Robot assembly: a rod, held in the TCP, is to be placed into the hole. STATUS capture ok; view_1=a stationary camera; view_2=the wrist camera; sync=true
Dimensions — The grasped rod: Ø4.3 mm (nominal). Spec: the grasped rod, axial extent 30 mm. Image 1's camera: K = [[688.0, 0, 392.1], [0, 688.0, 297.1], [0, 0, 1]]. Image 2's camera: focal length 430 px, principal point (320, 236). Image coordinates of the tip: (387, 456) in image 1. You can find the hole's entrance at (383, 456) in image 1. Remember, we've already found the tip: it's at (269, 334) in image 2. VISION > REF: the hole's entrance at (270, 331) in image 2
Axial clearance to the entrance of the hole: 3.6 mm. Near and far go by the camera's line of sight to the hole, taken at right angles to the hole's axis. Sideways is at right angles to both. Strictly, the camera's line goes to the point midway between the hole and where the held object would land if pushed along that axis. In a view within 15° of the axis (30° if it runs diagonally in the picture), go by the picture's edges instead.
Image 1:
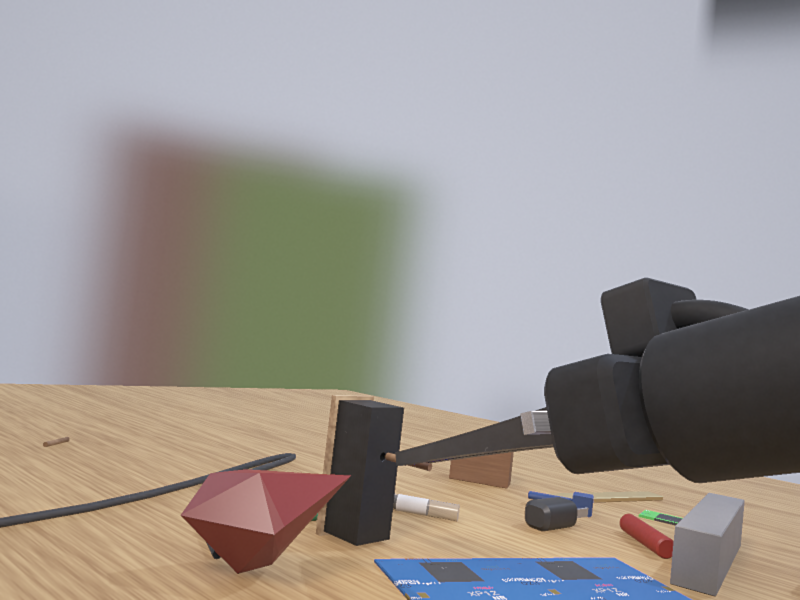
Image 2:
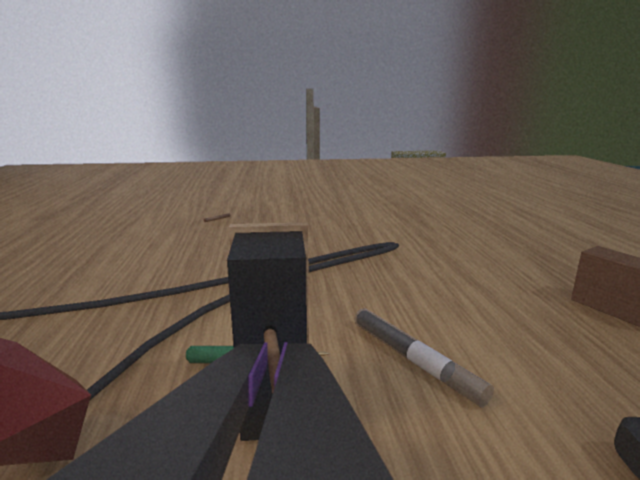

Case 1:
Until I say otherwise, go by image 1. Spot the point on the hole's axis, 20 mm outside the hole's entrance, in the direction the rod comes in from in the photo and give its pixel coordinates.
(408, 464)
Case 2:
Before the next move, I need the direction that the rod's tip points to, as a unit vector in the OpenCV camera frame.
[-0.78, -0.06, 0.62]
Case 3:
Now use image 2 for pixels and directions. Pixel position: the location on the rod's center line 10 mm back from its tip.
(272, 350)
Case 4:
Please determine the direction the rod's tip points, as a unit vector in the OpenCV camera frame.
[-0.20, -0.32, 0.92]
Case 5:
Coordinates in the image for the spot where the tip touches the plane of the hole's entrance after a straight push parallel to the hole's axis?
(270, 329)
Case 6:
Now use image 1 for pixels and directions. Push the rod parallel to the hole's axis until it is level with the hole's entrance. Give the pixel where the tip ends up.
(383, 455)
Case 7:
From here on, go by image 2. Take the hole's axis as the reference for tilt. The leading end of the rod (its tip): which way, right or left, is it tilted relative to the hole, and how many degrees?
Left, 6°
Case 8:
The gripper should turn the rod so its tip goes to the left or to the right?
So the tip goes to the right.
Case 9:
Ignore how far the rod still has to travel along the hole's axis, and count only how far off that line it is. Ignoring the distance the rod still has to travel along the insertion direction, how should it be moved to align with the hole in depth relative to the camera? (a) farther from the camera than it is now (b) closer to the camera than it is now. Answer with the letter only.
a
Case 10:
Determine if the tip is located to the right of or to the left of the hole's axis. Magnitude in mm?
0.0 mm
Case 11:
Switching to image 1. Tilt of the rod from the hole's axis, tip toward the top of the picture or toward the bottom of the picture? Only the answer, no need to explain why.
down
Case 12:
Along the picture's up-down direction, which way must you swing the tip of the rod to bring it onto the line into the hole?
Upward
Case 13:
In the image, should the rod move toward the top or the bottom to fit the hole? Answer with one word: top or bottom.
bottom
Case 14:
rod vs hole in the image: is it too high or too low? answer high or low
high
